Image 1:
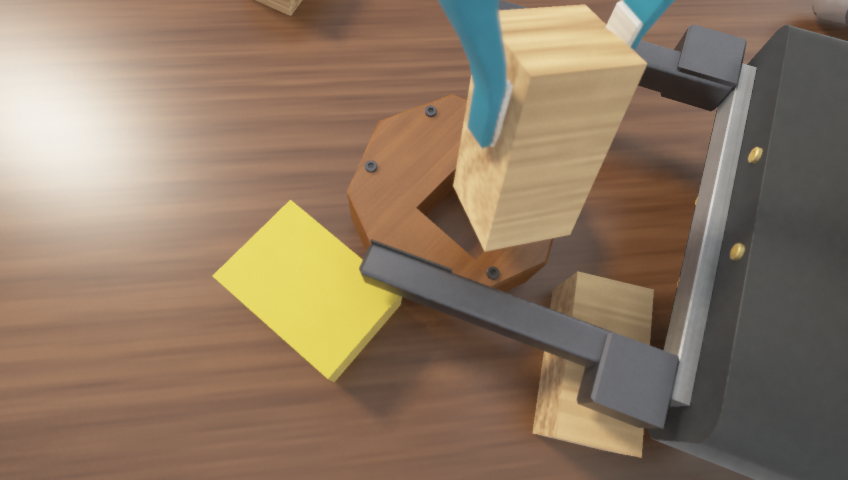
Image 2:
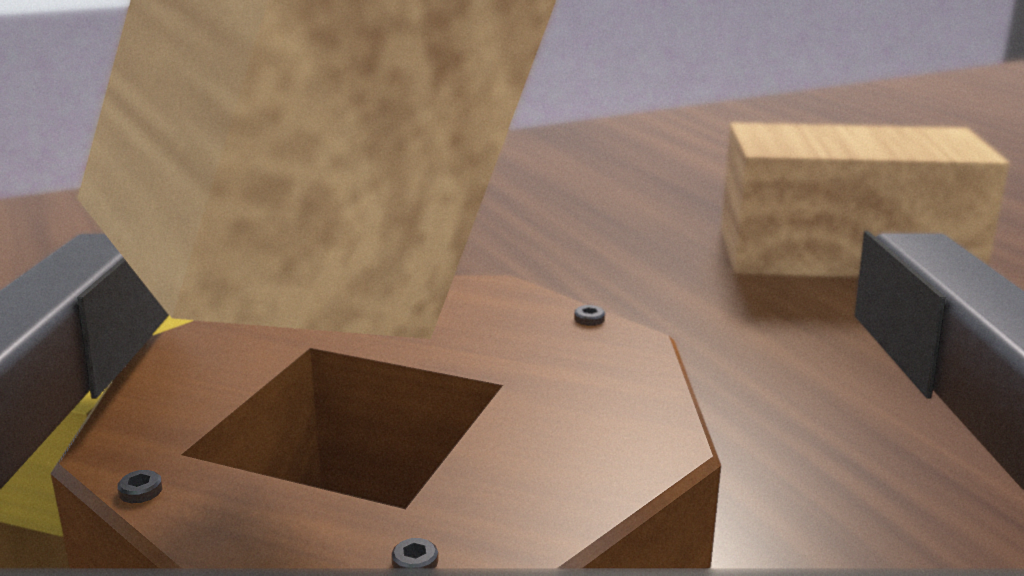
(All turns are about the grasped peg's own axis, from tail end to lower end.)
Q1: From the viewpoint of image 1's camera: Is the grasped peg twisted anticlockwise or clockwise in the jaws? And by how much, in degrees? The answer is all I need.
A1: clockwise, 11 deg
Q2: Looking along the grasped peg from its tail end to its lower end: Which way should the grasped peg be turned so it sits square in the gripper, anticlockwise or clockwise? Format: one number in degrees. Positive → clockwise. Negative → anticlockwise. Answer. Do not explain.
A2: -11
